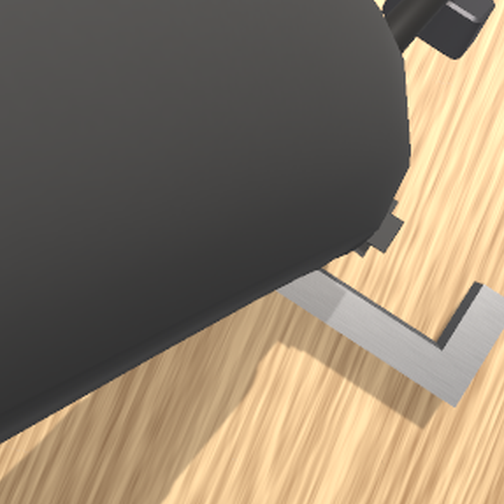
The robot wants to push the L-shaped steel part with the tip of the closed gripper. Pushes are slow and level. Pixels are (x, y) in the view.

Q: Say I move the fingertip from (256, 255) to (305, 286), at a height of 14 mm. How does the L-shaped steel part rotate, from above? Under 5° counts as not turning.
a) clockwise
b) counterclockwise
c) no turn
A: c
